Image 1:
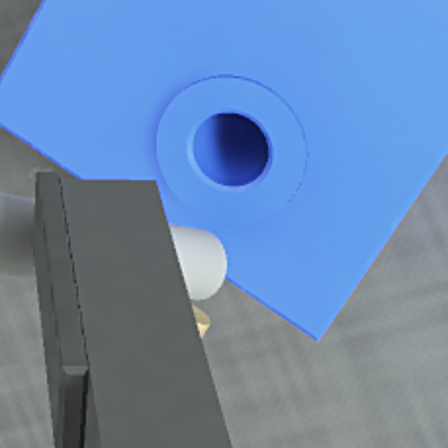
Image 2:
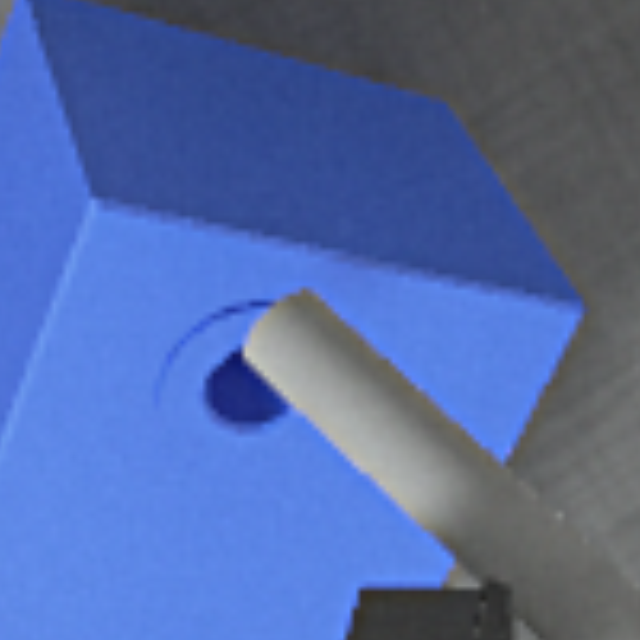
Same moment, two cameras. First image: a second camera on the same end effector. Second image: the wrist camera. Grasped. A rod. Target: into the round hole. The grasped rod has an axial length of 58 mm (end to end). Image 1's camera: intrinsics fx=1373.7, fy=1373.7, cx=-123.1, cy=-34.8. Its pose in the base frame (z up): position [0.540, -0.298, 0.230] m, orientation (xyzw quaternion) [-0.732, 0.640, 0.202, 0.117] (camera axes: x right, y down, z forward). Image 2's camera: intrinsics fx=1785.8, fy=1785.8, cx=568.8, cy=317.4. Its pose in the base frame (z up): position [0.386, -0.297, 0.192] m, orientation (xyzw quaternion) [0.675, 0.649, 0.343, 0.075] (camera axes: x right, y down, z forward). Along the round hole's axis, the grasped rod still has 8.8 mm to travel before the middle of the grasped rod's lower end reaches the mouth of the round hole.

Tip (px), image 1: [197, 264]
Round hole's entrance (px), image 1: [229, 150]
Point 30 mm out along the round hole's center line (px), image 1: [171, 205]
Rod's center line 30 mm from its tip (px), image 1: [36, 239]
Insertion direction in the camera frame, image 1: [0.45, -0.09, 0.89]
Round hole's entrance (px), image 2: [258, 388]
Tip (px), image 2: [281, 327]
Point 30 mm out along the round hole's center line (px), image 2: [338, 586]
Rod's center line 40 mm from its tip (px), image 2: [591, 615]
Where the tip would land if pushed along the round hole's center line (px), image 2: [259, 277]
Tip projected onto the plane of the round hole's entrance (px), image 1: [213, 245]
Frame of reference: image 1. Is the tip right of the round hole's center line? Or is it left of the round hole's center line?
Left
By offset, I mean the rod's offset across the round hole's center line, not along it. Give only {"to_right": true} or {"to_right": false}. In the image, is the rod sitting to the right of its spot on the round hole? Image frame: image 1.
{"to_right": false}
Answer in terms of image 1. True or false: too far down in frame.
True
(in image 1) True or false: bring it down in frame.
False
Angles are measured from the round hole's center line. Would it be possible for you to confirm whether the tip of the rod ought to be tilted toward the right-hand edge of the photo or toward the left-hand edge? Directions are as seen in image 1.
It ought to be tilted toward the left-hand edge.
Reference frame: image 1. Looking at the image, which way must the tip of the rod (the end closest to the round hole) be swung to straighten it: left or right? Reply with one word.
left
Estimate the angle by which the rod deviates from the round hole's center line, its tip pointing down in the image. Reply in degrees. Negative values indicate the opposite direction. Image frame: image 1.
17
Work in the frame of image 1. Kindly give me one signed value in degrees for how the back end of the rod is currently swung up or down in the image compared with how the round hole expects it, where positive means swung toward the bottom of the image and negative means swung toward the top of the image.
-17°
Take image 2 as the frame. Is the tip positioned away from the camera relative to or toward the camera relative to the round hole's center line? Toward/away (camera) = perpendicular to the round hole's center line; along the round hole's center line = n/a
Toward
